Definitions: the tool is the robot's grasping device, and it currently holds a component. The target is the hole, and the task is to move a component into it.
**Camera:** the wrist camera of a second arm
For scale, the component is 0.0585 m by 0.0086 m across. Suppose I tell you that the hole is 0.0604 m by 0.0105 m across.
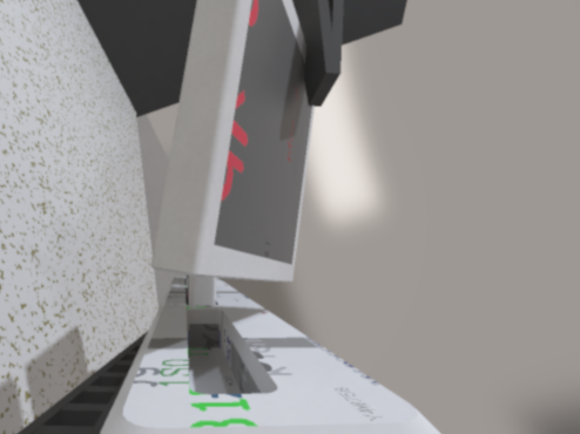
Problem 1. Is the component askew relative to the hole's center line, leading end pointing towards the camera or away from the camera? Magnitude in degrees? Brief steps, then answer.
If it were straight, the component would be seen about 86° from end-on
It's seen about 88° from end-on
Its back end leans 88 - 86 = 2° away from the camera, so its leading end points towards the camera
Answer: Towards, 2°

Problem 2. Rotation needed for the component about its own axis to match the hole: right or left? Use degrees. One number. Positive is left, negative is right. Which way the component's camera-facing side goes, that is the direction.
-32

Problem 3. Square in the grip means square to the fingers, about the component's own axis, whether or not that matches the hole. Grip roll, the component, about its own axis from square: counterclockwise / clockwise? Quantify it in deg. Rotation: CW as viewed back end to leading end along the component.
Clockwise, 32°

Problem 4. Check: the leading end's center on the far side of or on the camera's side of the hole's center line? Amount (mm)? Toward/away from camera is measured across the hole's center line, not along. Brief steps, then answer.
Leading end at (242, 277), hole at (213, 332)
Gap along the axis ≈ 10.7 mm
Pushed straight in, it lands at (242, 326)
Its miss has a component of 6.7 px away from the camera
Scale that way ≈ 1.03 px/mm
Offset = 6.7 / 1.03 = 6.5 mm
Answer: Far side, 6.5 mm

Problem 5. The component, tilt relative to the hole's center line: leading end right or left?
Left
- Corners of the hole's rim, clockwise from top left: (186, 309), (222, 309), (282, 393), (189, 394)
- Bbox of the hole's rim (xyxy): [186, 309, 282, 394]
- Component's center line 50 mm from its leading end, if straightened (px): (243, 64)
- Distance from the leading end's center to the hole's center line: 9.0 mm
